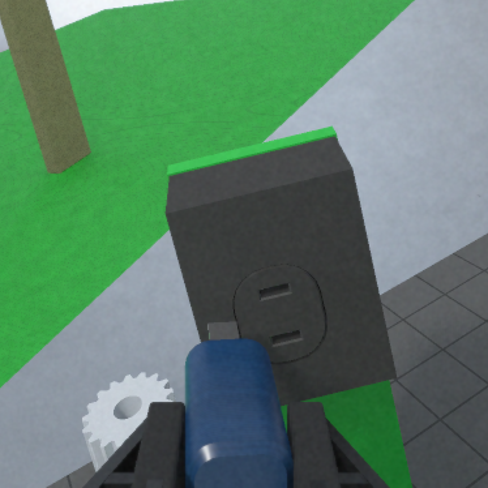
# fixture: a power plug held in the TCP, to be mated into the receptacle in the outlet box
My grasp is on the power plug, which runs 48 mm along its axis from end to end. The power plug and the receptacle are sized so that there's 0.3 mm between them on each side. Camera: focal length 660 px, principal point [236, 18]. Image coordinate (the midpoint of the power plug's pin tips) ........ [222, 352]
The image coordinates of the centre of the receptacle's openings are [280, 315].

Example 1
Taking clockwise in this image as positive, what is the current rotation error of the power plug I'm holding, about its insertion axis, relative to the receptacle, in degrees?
+14°
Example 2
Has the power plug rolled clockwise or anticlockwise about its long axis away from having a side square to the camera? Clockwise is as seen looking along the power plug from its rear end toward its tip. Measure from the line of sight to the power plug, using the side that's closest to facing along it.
clockwise
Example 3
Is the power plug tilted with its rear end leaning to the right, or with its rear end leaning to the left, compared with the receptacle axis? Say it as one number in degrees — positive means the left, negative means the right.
-2
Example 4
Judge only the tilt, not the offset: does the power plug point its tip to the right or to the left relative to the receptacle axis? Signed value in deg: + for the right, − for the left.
-2
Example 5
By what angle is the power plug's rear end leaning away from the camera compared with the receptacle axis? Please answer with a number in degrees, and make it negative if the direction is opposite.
-7
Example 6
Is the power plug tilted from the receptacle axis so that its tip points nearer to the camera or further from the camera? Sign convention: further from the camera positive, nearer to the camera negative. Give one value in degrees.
+7
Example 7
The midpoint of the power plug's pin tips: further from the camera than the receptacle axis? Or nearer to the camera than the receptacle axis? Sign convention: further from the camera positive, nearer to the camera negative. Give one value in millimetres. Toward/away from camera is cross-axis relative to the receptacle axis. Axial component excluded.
+2
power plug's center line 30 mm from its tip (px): [232, 446]
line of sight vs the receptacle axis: 36°
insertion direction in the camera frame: [-0.05, -0.19, 0.98]
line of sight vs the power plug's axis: 30°
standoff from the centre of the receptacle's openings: 7 mm
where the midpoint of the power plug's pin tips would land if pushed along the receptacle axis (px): [221, 330]
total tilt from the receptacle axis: 8°
